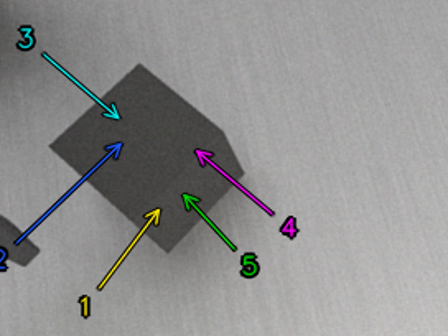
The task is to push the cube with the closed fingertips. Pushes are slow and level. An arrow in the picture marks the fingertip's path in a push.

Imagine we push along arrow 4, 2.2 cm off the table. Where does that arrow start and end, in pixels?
From (272, 213) to (197, 151)

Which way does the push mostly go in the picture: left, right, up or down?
left

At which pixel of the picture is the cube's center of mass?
(153, 160)

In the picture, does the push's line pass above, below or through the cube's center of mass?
Above it

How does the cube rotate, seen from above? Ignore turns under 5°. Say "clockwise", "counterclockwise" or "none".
counterclockwise
